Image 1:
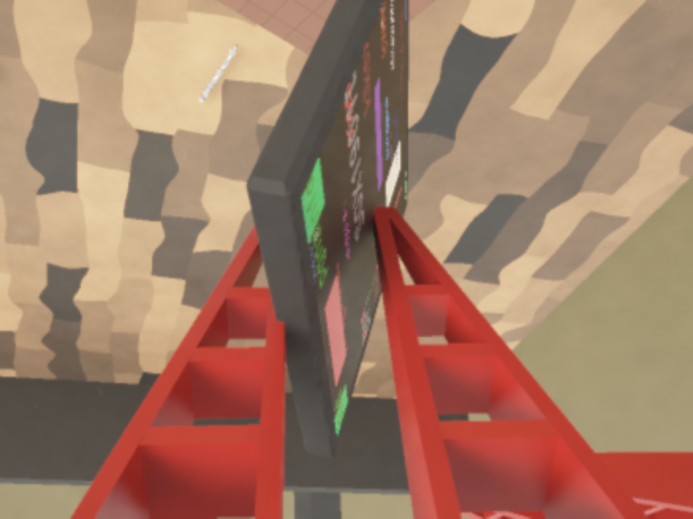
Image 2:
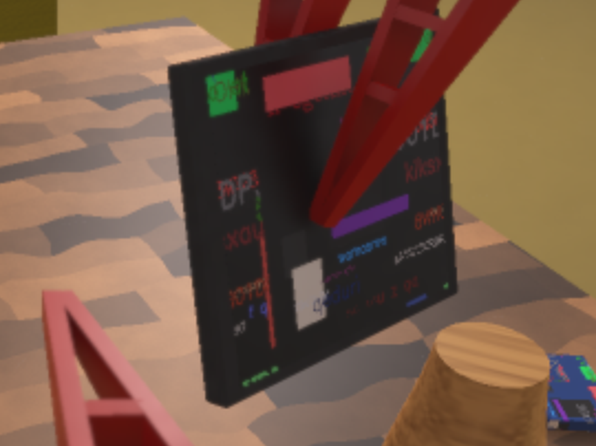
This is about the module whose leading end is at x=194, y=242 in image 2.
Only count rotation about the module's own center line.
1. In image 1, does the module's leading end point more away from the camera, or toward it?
away
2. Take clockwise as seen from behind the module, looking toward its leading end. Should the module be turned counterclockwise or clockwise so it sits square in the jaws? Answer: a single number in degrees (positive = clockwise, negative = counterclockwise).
-19
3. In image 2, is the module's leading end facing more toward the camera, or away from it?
toward
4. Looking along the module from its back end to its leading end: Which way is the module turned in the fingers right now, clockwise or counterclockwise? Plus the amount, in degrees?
19° clockwise
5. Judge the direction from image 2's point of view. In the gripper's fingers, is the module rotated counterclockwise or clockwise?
counterclockwise
